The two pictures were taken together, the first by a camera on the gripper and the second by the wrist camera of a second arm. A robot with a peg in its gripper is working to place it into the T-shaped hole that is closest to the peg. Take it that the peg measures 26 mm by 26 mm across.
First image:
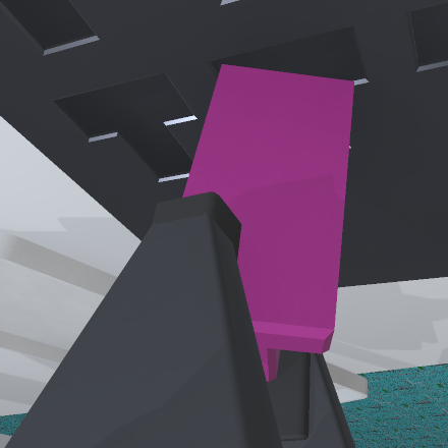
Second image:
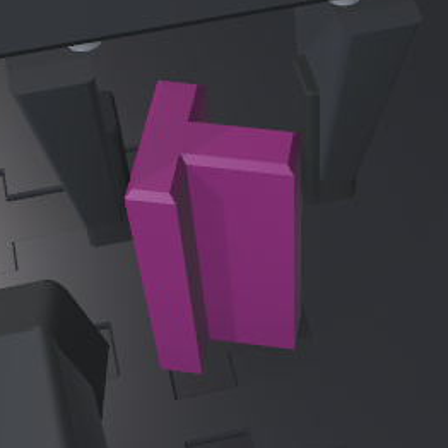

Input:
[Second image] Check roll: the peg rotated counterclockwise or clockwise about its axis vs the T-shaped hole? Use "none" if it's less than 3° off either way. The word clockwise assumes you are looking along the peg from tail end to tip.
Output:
Clockwise
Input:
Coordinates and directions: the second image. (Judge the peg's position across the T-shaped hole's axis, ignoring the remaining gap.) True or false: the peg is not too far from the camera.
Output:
True
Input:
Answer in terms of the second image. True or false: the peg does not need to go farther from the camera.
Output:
False
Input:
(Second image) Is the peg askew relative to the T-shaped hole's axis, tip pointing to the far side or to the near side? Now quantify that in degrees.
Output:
Far side, 2°
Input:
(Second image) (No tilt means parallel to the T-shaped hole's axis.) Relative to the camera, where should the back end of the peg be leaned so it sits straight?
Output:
Away from the camera
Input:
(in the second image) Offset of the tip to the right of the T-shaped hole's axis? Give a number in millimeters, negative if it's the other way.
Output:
0
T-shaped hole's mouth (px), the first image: [303, 104]
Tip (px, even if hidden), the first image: [288, 118]
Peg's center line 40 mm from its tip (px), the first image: [260, 277]
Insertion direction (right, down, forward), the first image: [0.05, -0.86, 0.51]
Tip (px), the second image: [235, 326]
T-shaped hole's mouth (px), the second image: [233, 323]
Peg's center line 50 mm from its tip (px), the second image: [220, 161]
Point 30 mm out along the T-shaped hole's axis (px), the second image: [224, 232]
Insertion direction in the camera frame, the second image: [0.02, 0.51, 0.86]
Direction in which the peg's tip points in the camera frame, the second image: [0.02, 0.49, 0.87]
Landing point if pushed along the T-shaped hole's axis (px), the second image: [236, 335]
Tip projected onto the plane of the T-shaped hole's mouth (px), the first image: [289, 107]
